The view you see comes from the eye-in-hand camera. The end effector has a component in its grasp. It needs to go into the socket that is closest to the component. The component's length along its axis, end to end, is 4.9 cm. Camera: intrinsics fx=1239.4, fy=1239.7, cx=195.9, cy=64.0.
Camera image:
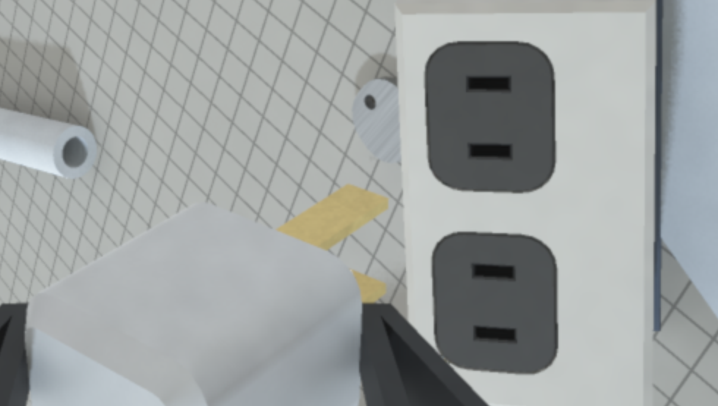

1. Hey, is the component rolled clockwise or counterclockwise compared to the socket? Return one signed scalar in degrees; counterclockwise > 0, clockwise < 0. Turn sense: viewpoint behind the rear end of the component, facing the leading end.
-7
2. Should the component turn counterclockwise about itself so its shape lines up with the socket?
Yes
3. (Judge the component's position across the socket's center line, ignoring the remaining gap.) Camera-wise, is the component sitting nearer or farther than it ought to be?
nearer
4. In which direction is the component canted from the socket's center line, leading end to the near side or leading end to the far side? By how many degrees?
Near side, 14 degrees
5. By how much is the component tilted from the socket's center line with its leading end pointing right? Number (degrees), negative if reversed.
+20
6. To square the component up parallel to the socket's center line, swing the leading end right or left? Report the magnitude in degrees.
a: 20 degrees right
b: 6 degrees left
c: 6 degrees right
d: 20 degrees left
d
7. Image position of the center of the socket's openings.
(489, 117)
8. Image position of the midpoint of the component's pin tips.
(368, 237)
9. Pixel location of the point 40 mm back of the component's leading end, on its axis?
(158, 384)
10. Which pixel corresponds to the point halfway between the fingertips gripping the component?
(196, 323)
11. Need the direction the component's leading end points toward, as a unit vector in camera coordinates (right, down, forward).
[0.67, -0.31, 0.68]
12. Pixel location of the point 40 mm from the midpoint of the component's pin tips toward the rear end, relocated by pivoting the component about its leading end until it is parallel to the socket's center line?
(291, 388)
